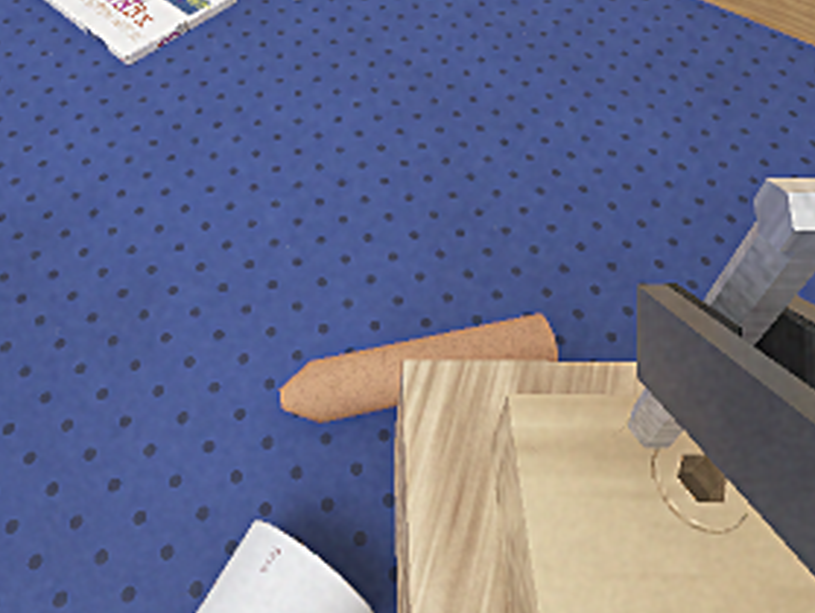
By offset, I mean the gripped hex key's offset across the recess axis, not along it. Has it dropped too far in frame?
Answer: No
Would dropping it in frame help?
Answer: Yes
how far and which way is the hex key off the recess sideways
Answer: 9 mm left
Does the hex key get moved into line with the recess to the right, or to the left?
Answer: right
